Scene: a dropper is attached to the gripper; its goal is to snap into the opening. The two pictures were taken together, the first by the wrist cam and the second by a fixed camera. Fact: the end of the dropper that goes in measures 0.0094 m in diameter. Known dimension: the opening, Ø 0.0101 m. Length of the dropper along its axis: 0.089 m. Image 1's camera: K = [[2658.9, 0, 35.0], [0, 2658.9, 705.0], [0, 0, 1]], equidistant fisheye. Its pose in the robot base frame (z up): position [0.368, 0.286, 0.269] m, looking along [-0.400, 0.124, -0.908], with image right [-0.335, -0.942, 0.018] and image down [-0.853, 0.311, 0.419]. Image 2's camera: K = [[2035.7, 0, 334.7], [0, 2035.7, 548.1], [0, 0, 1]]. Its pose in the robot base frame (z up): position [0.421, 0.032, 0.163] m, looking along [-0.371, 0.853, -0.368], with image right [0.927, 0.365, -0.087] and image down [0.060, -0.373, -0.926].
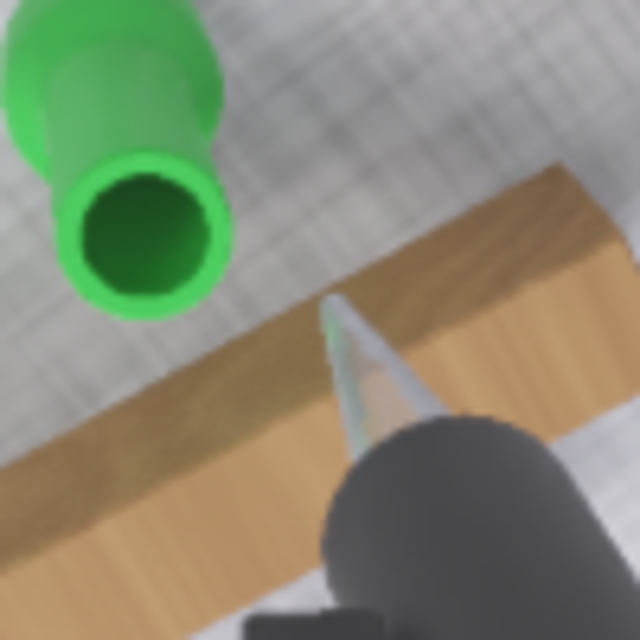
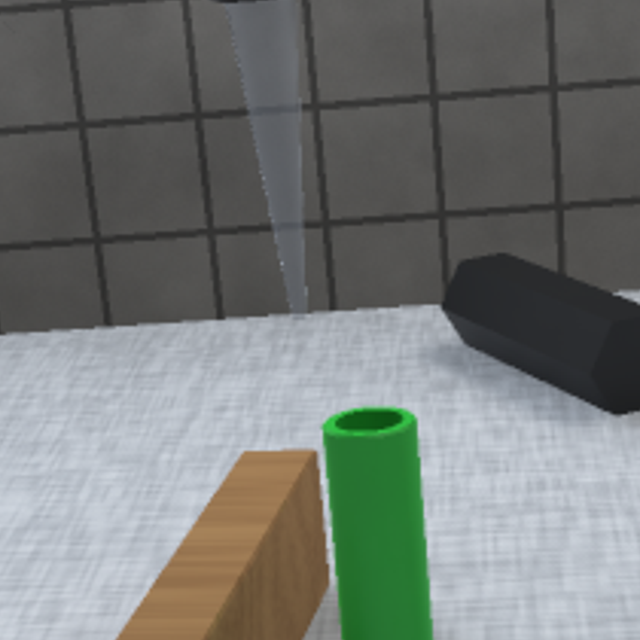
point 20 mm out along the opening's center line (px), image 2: x=357, y=285
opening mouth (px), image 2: x=369, y=420
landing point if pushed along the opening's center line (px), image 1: x=303, y=240
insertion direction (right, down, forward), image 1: [-0.02, -0.42, 0.91]
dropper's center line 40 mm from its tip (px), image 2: x=263, y=22
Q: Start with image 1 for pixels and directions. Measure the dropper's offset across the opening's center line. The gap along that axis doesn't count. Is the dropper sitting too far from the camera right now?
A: Yes
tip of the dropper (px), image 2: x=299, y=318
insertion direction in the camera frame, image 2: [0.09, 0.93, 0.37]
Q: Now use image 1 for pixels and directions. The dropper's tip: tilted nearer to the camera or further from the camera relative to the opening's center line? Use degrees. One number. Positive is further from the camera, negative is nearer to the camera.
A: -1
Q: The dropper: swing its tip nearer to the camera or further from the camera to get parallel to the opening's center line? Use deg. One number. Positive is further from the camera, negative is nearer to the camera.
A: +1
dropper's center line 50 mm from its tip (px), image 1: x=473, y=579
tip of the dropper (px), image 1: x=333, y=306
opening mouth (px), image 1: x=145, y=236
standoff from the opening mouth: 18.4 mm
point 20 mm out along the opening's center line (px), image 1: x=161, y=308
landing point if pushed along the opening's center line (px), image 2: x=311, y=445
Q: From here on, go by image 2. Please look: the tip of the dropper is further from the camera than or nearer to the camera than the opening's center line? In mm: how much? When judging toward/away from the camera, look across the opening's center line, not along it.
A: nearer, 8.8 mm
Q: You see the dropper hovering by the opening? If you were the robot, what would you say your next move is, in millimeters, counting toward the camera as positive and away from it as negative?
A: -8.8 mm
